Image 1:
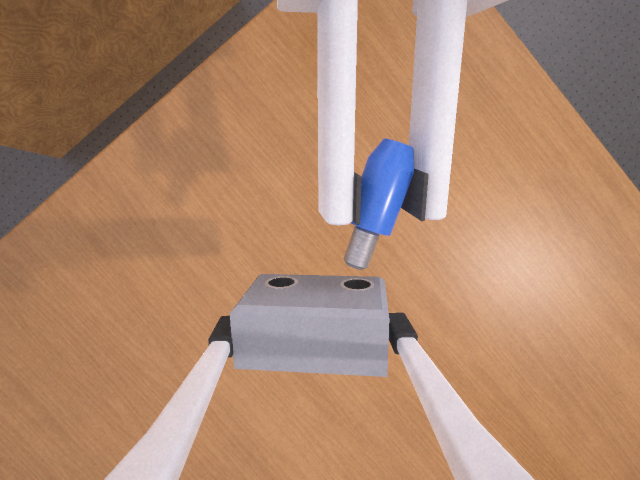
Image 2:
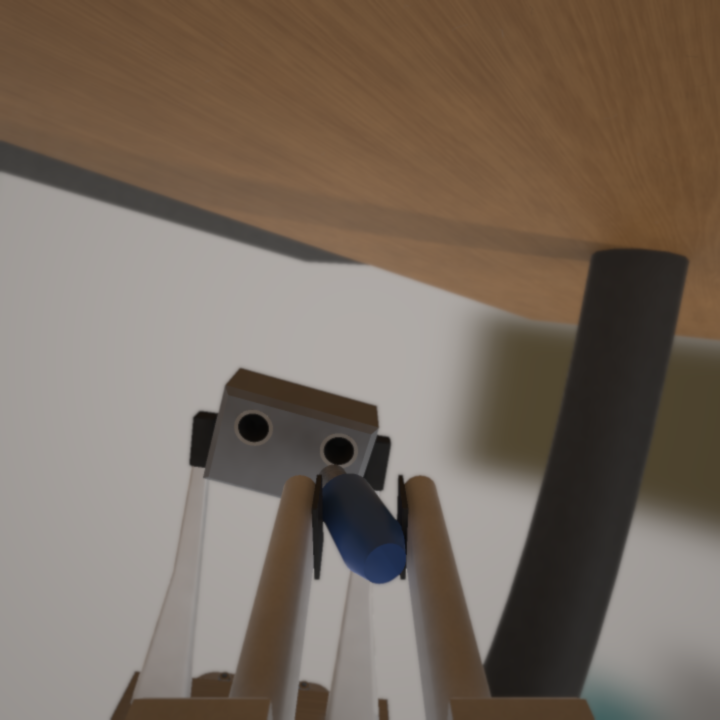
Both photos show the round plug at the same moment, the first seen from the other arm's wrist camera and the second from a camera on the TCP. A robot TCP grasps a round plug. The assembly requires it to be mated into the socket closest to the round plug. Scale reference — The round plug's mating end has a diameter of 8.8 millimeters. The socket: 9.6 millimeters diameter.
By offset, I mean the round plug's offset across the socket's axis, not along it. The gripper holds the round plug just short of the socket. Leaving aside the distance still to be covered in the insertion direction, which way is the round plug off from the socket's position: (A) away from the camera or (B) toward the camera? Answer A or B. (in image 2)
A

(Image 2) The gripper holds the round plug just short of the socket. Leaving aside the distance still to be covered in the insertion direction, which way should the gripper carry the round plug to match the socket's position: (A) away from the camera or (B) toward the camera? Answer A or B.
B

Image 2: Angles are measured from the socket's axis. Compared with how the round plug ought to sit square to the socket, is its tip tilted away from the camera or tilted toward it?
Away from the camera

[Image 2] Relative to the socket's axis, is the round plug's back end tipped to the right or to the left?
right

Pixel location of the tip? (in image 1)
(354, 266)

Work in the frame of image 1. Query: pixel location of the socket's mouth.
(357, 284)

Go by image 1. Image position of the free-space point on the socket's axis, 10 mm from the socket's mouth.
(357, 257)

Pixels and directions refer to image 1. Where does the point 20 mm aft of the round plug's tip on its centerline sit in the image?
(374, 210)

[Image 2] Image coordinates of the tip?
(330, 476)

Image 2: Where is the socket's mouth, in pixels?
(338, 451)

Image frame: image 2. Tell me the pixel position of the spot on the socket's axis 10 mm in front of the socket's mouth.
(337, 466)

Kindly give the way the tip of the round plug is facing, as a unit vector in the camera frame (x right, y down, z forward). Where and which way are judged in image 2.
[-0.34, -0.24, 0.91]

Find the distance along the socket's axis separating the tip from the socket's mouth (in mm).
8.3 mm

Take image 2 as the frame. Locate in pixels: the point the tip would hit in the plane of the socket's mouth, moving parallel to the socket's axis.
(332, 463)

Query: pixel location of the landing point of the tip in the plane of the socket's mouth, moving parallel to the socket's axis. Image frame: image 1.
(354, 289)

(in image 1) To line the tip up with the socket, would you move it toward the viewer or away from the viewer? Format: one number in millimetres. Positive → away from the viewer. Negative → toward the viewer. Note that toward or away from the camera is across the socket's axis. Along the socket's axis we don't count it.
4.6

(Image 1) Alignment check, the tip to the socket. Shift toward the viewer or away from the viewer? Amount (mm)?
away, 4.6 mm

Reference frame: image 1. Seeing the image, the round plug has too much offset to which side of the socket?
The left

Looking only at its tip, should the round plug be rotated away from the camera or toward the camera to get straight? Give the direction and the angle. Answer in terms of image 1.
Away from the camera, 6°

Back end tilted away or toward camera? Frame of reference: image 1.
away
